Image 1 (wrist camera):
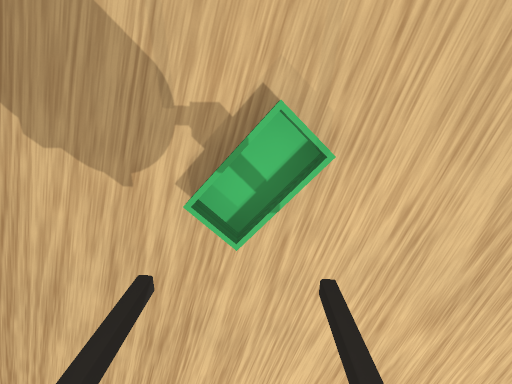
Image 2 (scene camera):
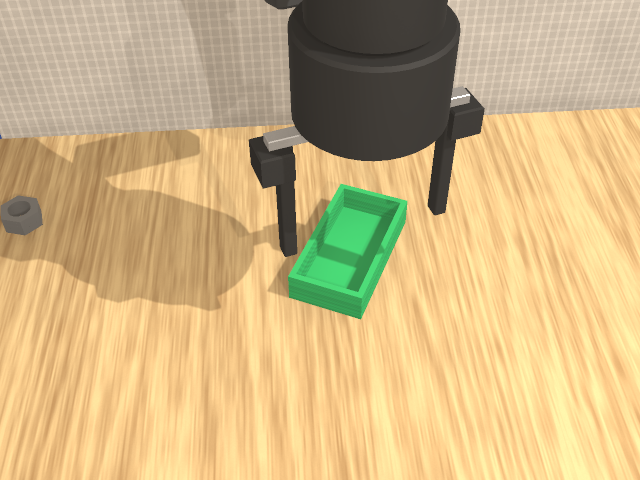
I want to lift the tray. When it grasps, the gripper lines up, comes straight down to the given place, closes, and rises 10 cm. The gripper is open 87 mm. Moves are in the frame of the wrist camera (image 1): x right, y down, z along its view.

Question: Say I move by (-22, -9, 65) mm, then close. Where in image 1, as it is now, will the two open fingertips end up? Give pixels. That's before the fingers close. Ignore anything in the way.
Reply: (161, 240) and (269, 242)

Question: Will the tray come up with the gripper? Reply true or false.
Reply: false
